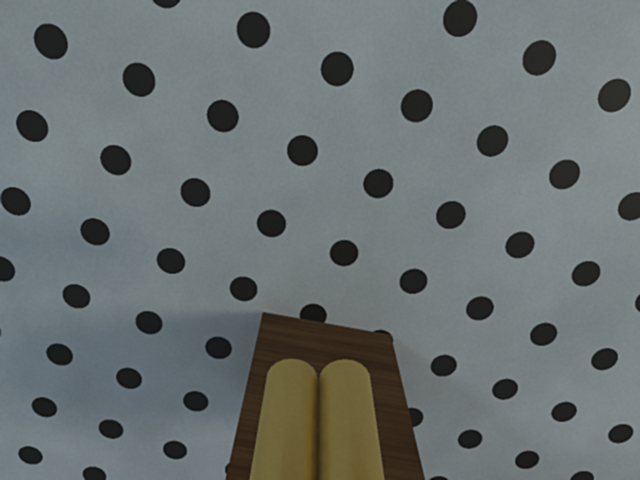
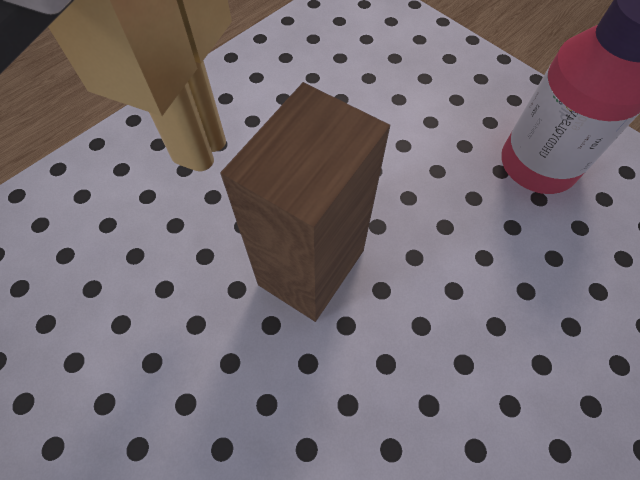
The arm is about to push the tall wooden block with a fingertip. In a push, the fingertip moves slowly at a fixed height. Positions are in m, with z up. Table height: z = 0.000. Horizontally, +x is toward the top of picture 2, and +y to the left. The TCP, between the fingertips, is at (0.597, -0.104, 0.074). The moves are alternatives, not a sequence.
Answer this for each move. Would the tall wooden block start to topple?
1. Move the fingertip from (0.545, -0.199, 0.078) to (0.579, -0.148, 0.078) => Yes.
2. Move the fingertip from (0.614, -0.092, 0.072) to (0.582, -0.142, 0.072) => Yes.
